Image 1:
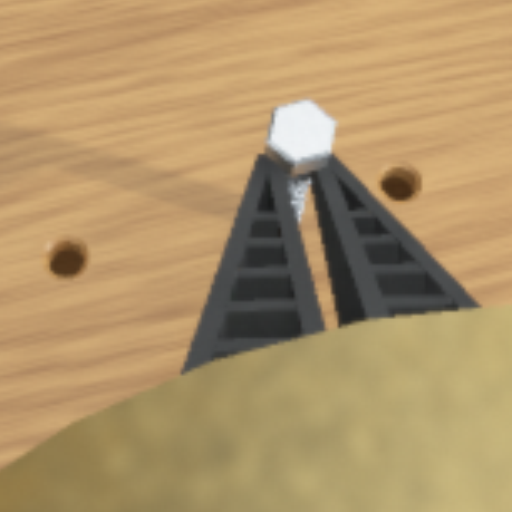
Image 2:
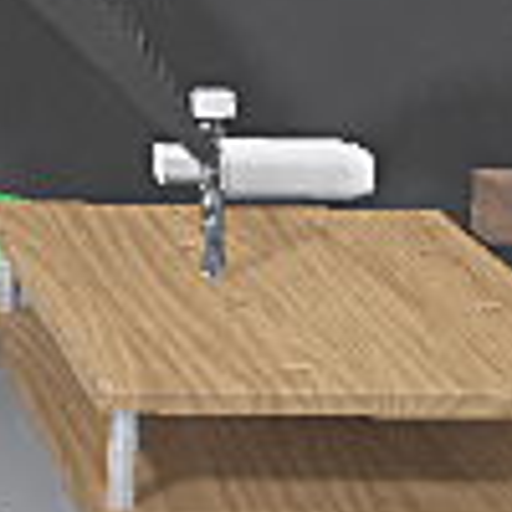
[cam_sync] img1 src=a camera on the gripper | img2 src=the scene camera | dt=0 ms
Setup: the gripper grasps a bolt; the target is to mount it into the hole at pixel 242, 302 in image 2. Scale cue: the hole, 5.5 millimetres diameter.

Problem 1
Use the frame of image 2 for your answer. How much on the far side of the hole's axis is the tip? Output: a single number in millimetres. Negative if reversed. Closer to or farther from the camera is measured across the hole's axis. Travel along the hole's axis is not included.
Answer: 18.0
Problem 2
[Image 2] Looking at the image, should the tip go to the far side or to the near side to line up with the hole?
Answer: near side
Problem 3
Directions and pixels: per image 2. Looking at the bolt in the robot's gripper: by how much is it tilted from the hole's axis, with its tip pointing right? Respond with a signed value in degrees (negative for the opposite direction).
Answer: 4
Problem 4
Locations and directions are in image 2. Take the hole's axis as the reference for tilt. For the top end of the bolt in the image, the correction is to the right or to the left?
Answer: right
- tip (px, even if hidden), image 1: (283, 220)
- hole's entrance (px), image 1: (399, 182)
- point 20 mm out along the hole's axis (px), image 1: (422, 125)
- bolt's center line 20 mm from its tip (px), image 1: (292, 175)
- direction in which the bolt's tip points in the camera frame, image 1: [0.00, 0.23, 0.97]
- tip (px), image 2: (213, 275)
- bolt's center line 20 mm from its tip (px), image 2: (212, 175)
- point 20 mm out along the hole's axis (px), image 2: (248, 200)
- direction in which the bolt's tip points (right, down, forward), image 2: [0.01, 0.98, 0.18]
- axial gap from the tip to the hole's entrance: 0.9 mm
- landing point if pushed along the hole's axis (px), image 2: (212, 280)
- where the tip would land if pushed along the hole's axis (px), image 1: (282, 222)
